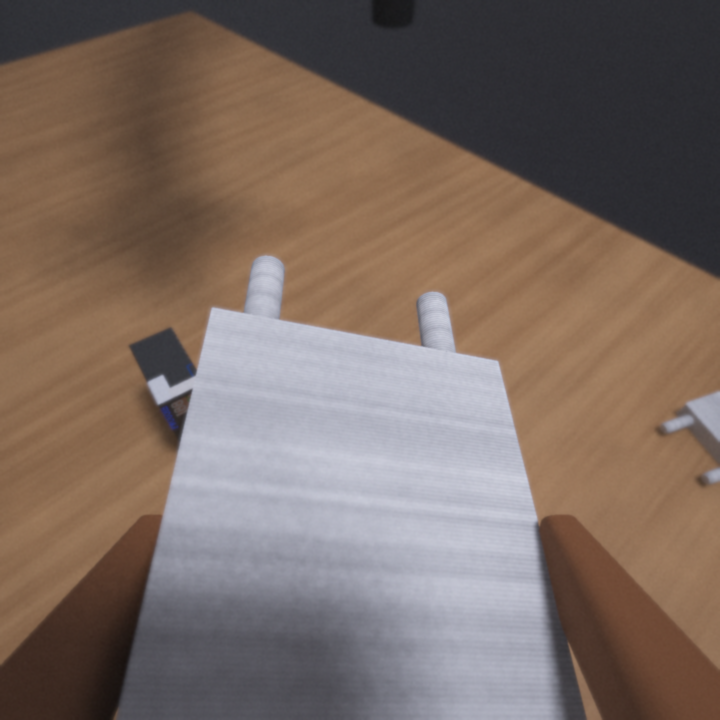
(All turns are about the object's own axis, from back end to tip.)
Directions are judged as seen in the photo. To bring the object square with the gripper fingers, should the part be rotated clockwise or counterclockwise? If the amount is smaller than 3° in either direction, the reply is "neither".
Counterclockwise

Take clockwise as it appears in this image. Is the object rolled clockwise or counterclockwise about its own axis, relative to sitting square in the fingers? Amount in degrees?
Clockwise, 17°
